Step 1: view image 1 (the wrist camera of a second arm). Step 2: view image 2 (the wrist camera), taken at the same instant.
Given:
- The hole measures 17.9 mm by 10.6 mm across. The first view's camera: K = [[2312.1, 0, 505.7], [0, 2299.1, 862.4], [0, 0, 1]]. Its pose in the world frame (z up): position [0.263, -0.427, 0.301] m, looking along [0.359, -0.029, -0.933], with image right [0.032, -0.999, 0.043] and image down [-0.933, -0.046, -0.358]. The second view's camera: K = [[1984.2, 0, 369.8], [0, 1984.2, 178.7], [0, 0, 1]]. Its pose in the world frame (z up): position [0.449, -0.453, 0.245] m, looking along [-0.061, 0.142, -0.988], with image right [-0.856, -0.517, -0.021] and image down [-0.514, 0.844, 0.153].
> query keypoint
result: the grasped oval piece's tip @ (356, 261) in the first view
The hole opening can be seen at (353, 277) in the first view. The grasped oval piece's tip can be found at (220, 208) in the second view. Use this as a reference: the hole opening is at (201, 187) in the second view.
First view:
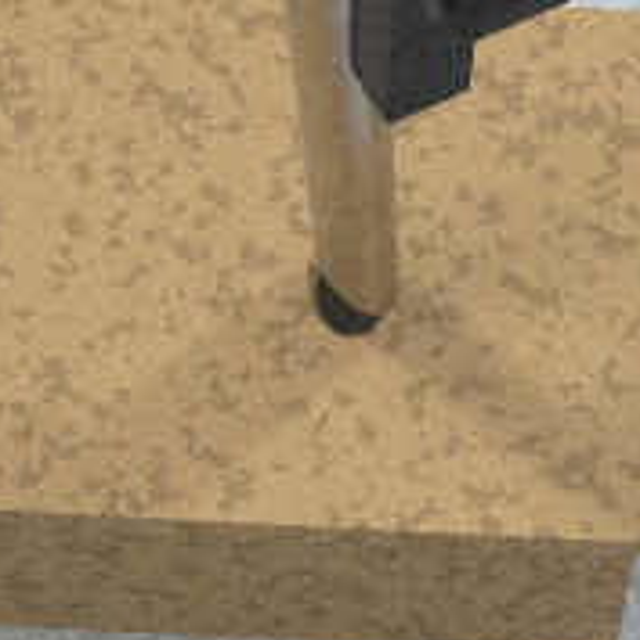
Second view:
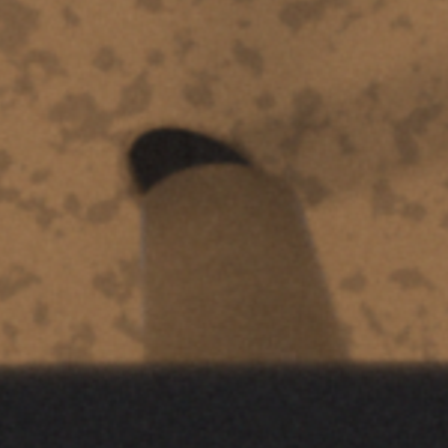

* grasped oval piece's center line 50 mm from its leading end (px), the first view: (339, 61)
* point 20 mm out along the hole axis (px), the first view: (350, 185)
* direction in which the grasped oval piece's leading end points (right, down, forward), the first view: [-0.03, 0.20, 0.98]
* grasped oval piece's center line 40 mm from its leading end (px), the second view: (242, 332)
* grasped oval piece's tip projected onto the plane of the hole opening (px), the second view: (227, 196)
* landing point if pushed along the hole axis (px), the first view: (357, 295)
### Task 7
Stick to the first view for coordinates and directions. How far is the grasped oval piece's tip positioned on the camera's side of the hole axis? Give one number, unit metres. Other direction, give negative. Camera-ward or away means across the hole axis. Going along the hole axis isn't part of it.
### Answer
0.003
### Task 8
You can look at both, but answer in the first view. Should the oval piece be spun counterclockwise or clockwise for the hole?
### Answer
Clockwise
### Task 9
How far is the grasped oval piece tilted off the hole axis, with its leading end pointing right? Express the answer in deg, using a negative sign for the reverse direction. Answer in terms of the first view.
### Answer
1.4
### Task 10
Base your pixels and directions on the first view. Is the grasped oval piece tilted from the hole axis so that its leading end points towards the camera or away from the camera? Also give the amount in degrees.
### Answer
away, 9.6°
